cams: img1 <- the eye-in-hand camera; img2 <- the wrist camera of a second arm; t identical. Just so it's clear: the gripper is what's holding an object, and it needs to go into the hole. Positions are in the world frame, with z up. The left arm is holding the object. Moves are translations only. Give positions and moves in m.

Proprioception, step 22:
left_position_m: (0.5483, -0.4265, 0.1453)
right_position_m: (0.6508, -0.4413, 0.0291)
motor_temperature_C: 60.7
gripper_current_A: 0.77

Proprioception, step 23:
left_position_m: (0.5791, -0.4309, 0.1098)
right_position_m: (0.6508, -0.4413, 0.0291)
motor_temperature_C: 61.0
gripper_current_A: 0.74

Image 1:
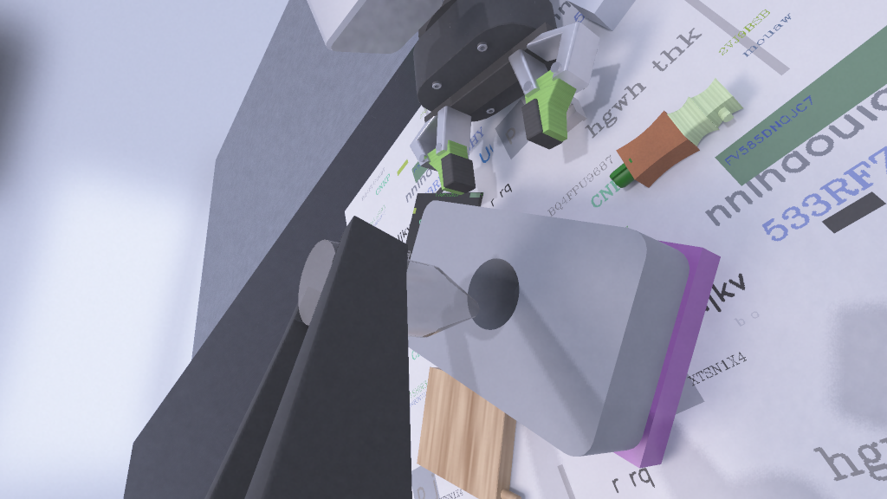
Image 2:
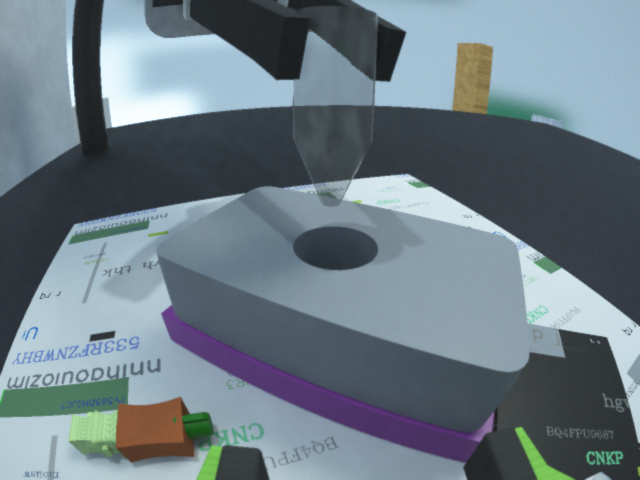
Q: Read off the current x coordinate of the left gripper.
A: 0.5791
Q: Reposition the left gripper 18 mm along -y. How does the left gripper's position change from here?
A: (0.0000, -0.0180, 0.0000)
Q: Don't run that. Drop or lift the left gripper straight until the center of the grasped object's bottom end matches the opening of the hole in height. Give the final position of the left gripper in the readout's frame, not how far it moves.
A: (0.5791, -0.4309, 0.0974)
